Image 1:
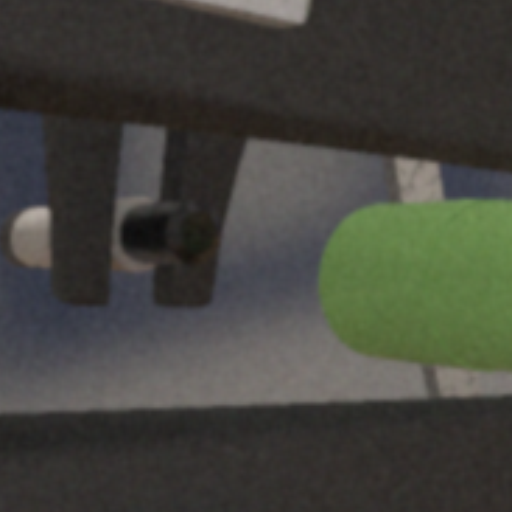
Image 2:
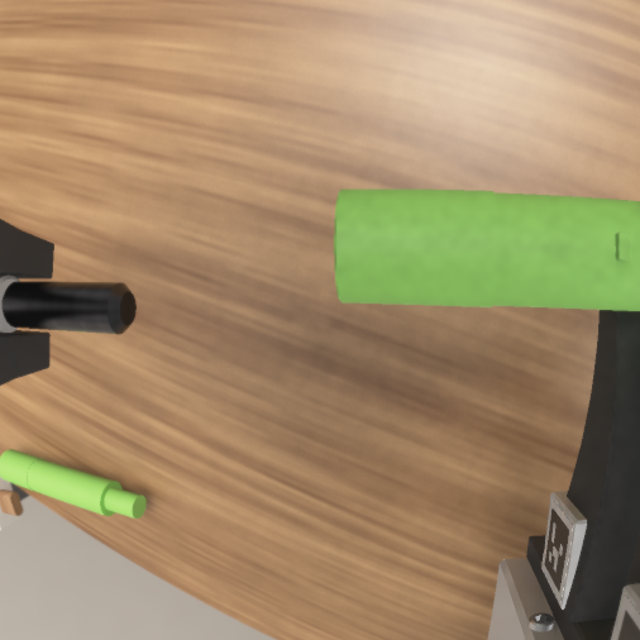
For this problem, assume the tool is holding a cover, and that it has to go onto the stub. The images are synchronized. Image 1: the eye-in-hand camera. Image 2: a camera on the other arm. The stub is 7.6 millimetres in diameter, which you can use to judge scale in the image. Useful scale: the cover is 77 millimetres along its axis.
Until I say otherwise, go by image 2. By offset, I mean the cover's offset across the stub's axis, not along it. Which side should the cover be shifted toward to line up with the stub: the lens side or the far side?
the lens side

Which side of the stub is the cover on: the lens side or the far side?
the far side

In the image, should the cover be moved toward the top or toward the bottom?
Bottom

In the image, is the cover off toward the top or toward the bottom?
Top
